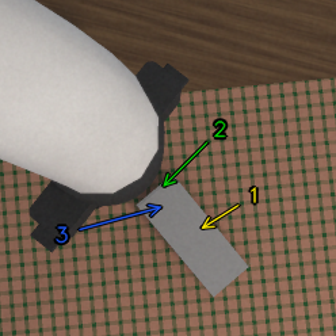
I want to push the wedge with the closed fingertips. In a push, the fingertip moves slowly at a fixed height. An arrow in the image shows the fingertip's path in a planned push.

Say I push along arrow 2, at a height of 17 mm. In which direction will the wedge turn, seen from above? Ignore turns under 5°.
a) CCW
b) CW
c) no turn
a
